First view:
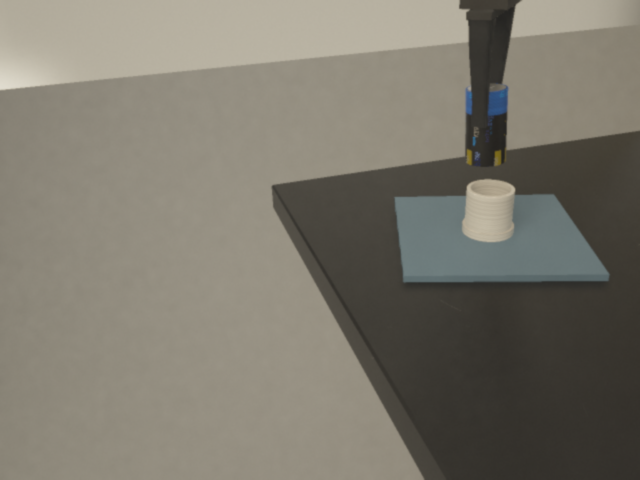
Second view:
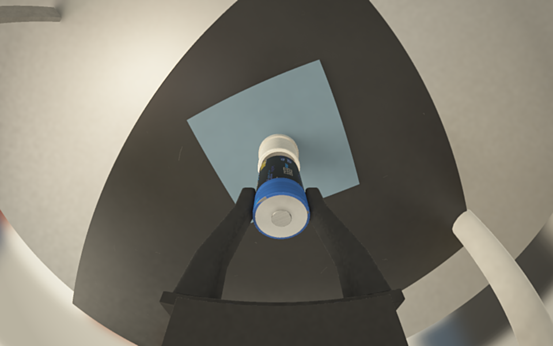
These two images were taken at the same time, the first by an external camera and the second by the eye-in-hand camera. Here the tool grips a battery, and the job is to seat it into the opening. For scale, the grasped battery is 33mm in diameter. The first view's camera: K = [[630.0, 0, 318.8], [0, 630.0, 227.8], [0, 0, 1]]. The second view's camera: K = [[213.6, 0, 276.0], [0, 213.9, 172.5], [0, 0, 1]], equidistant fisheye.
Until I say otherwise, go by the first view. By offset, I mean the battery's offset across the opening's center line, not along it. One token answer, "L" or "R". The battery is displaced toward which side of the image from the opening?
L

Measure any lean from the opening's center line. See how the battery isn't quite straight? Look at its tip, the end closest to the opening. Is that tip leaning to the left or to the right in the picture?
Right

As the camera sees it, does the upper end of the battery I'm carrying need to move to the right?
Yes
